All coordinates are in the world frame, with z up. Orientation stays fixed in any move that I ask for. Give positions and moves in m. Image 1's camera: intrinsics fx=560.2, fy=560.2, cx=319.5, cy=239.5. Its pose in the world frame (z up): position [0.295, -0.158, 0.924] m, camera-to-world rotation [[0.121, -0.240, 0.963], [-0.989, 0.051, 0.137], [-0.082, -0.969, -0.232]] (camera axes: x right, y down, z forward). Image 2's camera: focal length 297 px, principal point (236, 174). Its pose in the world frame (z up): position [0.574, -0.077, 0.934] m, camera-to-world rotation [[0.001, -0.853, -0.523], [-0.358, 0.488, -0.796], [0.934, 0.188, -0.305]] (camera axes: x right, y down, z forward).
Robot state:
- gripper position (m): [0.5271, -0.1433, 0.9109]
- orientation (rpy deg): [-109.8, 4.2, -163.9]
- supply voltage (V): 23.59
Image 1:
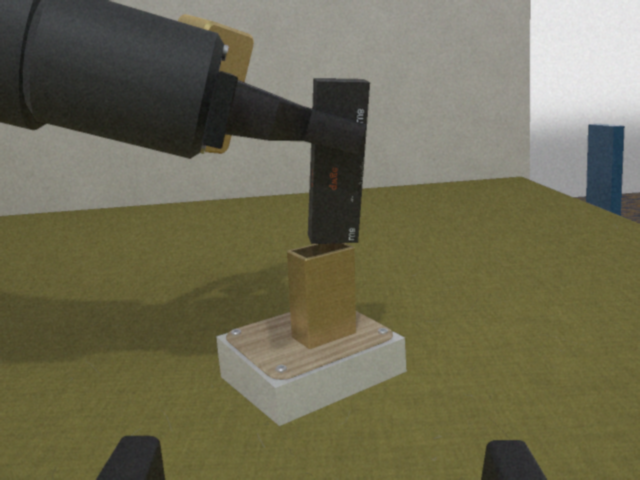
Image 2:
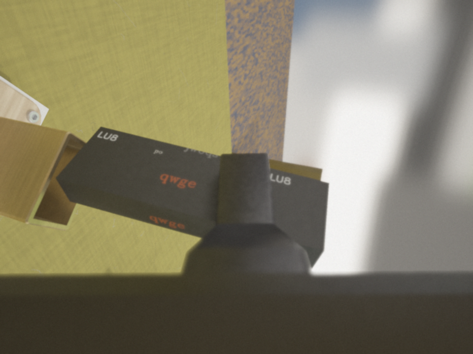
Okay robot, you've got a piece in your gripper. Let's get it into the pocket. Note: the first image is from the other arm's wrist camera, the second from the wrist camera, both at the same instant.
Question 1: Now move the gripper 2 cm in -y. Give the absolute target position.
[0.5271, -0.1633, 0.9109]
